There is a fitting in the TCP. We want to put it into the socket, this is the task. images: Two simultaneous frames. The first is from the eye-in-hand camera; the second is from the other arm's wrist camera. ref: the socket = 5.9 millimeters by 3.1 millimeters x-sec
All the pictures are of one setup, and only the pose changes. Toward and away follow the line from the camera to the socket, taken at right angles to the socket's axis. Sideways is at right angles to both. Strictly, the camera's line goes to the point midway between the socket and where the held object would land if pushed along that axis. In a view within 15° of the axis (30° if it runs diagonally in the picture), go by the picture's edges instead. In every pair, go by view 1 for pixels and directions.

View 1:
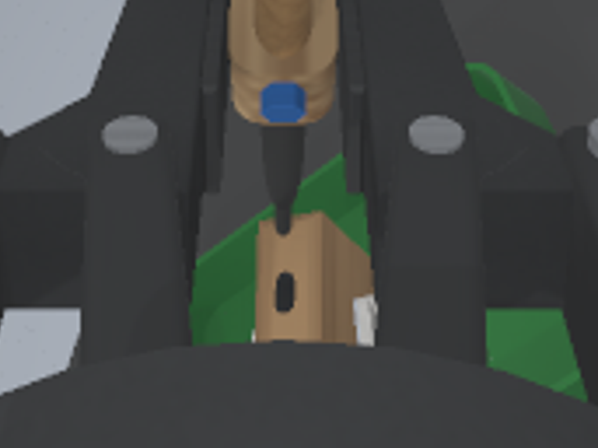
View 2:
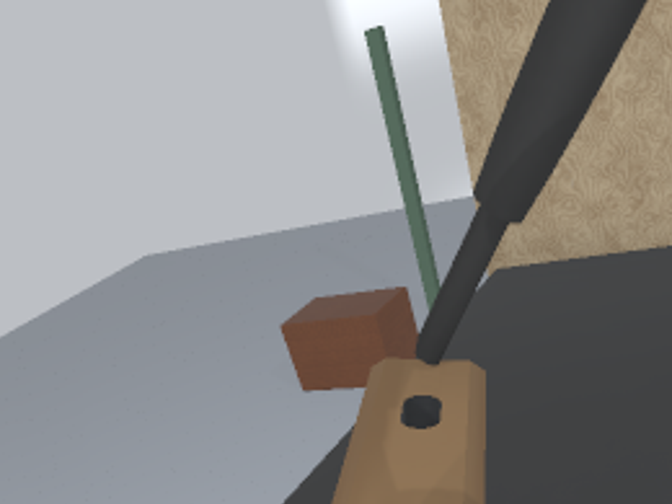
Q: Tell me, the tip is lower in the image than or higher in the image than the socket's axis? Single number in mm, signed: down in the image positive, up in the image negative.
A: -8
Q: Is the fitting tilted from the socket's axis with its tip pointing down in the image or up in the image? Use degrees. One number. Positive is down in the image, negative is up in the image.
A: 15
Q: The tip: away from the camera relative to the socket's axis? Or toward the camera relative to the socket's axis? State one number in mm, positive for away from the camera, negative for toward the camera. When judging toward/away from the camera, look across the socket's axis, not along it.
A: 7
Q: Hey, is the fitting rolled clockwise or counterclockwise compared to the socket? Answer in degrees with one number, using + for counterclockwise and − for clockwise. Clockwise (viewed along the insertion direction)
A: 1
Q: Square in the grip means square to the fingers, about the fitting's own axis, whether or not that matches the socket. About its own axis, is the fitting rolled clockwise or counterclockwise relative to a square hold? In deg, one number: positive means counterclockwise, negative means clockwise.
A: 0
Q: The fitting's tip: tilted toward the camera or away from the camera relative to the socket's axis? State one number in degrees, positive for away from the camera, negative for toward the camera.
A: 19
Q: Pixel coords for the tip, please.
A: [283, 219]
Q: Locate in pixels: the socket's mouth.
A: [284, 292]

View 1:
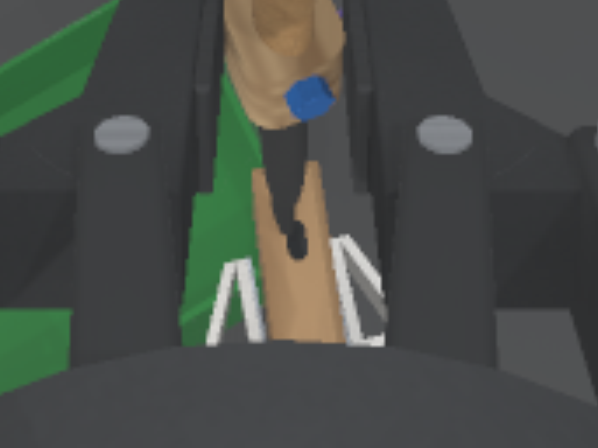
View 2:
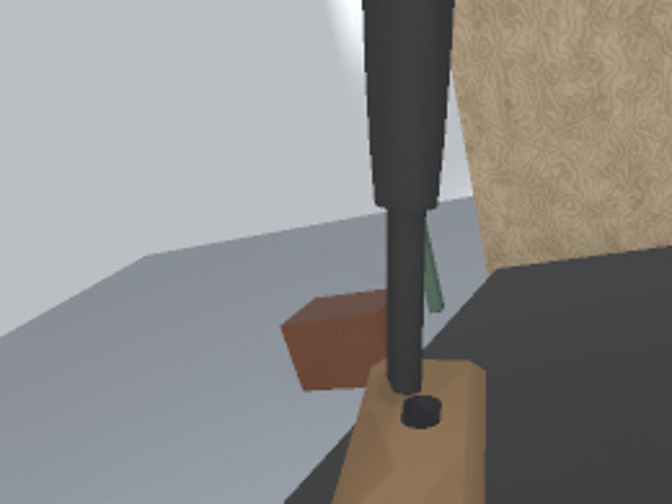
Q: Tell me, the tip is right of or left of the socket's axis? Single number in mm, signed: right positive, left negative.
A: -2
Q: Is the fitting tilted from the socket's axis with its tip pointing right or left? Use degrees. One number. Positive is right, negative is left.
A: 1
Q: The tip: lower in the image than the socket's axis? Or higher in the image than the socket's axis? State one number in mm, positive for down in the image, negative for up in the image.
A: -3
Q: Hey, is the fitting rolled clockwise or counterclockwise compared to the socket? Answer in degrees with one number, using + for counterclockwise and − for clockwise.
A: 14
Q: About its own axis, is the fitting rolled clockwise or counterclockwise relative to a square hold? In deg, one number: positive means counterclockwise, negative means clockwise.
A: 22
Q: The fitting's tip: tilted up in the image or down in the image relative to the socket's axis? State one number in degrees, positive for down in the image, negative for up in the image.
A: 6
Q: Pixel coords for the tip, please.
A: [283, 219]
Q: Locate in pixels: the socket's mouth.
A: [296, 240]

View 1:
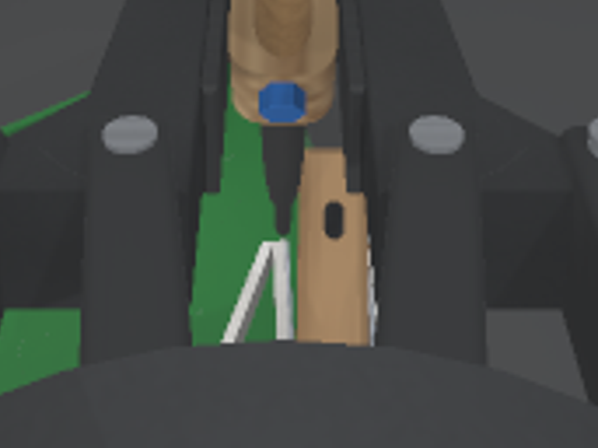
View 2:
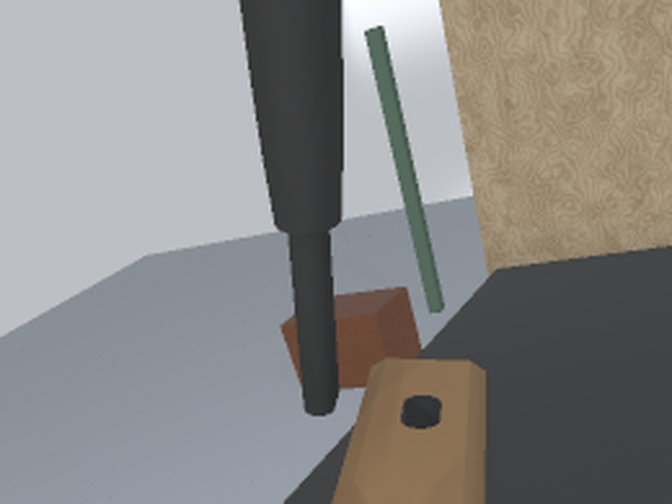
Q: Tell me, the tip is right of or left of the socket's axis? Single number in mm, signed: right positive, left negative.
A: -8
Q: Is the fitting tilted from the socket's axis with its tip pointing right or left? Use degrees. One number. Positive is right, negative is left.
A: 0
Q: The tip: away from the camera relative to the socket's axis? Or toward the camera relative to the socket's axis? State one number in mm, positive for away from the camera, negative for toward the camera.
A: -1
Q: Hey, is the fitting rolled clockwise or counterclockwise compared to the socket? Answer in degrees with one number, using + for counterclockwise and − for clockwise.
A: 1
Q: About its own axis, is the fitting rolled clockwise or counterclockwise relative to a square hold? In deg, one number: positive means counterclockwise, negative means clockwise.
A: -1
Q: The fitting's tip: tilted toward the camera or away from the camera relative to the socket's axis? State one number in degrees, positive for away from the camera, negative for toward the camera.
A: 0
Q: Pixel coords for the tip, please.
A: [283, 219]
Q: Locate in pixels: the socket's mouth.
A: [334, 219]
